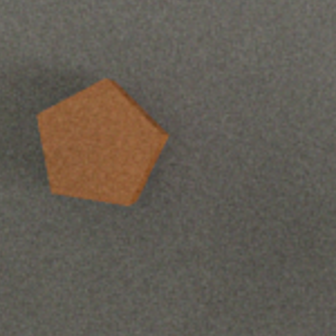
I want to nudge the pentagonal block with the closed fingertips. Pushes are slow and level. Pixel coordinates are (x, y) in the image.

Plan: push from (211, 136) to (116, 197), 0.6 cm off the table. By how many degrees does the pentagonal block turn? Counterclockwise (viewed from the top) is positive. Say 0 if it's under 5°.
-43
